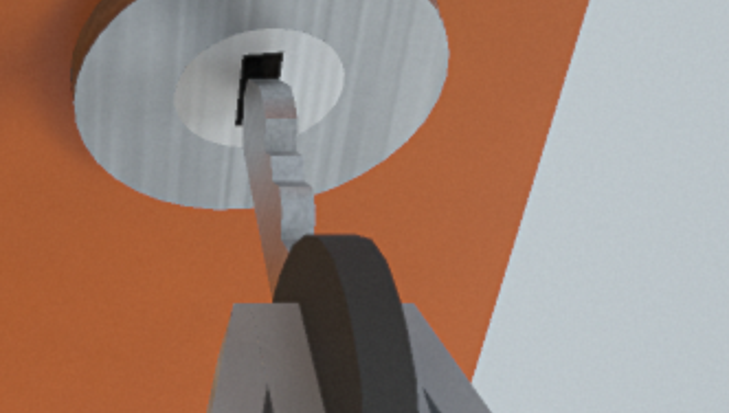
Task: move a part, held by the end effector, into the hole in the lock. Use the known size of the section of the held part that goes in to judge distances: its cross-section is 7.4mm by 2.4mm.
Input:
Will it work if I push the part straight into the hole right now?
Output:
No. Roll the part 6° anticlockwise, as seen from its back end. Then guide it straight in.
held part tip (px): [261, 89]
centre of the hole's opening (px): [258, 89]
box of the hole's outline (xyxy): [234, 51, 283, 125]
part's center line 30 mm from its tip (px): [324, 396]
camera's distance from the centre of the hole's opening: 14.8 cm
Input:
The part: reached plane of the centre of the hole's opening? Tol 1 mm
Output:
yes
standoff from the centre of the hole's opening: 0.02 cm
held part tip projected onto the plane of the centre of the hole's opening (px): [260, 87]
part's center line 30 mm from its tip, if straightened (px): [327, 397]
